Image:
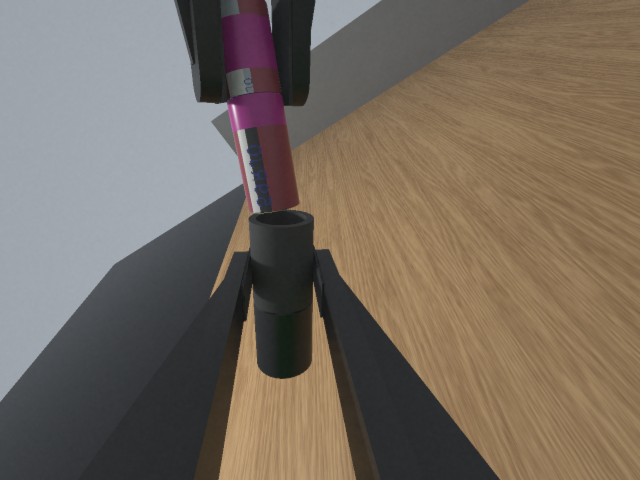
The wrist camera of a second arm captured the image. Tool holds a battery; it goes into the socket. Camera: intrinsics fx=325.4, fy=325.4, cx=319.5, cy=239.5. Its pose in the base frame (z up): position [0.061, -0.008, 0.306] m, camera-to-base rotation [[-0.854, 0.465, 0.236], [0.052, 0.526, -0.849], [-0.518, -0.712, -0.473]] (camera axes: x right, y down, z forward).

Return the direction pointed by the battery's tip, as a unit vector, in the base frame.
[0.38, 0.31, -0.87]
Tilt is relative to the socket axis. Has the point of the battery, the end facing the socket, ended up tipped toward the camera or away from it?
Toward the camera
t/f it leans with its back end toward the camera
false
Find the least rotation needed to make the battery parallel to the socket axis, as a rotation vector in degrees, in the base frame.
[-4, -9, -5]
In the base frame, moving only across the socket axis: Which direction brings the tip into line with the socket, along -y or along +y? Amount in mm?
-y, 12.8 mm
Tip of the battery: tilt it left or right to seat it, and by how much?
Left by 9°
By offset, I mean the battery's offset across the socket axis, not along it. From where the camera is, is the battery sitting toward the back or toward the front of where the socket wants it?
front
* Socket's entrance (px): [281, 217]
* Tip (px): [274, 208]
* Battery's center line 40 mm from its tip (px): [245, 51]
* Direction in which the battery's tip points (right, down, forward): [0.15, 0.96, 0.24]
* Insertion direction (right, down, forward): [-0.02, 0.94, 0.34]
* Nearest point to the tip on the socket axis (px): [281, 198]
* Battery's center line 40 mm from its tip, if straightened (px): [269, 45]
